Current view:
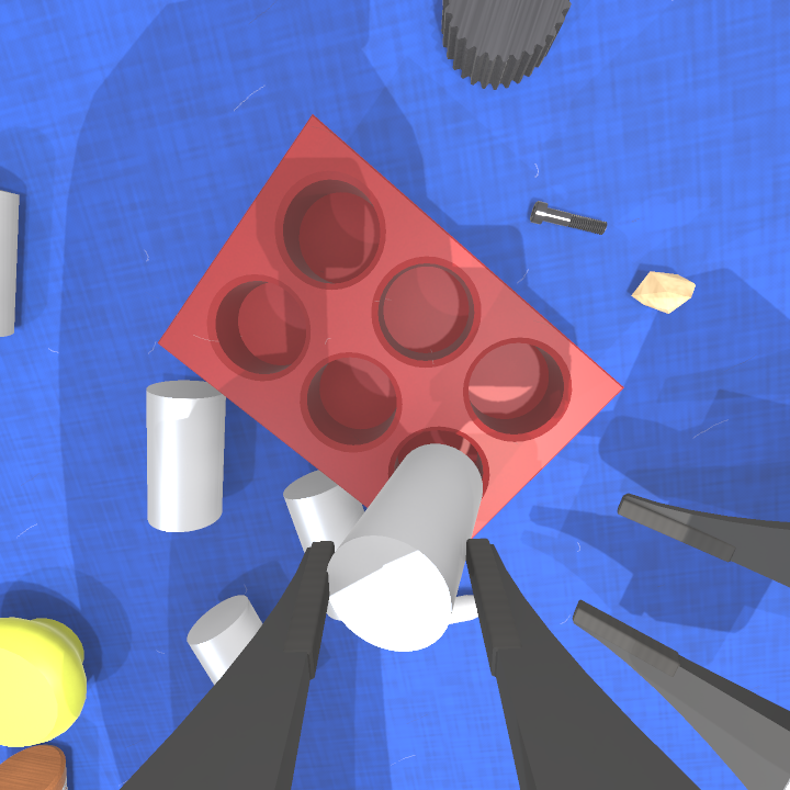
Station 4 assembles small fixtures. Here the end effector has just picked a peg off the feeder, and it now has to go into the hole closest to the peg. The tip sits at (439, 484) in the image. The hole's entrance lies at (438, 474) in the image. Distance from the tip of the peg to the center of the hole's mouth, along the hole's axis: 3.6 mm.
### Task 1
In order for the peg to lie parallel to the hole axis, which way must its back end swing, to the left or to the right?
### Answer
right

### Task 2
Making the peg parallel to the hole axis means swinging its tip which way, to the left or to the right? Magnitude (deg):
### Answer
14° left
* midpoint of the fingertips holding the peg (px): (400, 550)
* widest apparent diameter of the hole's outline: 90 px
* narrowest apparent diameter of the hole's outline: 83 px
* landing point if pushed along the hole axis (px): (438, 480)
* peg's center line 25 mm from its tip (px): (421, 521)
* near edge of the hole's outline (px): (435, 432)
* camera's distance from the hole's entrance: 15.8 cm
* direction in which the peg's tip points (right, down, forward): [0.30, -0.24, 0.92]

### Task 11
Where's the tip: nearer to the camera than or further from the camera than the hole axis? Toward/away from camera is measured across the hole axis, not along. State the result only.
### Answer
further

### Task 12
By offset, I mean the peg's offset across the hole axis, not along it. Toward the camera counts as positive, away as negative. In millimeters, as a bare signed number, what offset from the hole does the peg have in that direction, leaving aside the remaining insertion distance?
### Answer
-2

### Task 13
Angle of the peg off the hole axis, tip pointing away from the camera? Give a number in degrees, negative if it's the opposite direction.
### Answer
-1
